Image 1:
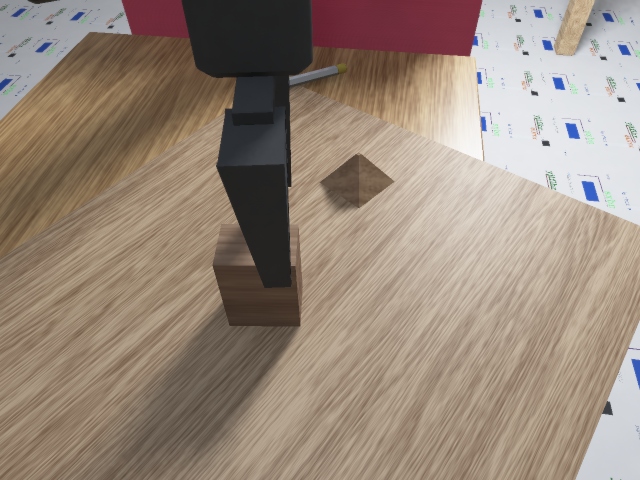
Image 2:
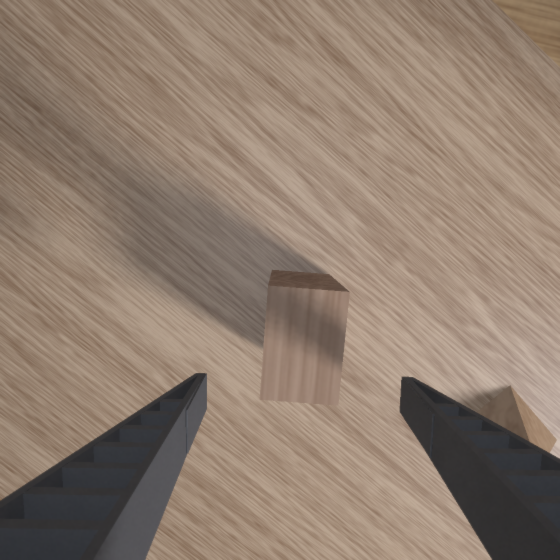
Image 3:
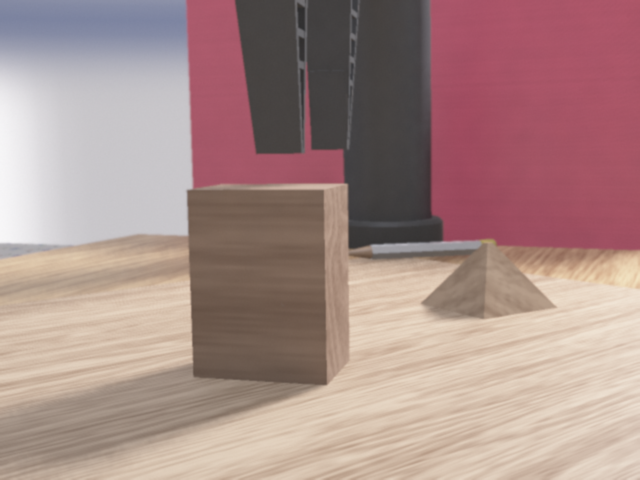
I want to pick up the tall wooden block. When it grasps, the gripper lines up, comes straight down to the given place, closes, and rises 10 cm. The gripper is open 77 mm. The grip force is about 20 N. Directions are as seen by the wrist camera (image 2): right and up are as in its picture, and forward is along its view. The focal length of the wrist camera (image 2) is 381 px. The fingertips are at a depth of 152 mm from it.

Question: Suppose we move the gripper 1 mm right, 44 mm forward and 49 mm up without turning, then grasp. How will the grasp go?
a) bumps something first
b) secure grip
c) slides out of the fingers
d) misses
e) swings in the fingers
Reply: b
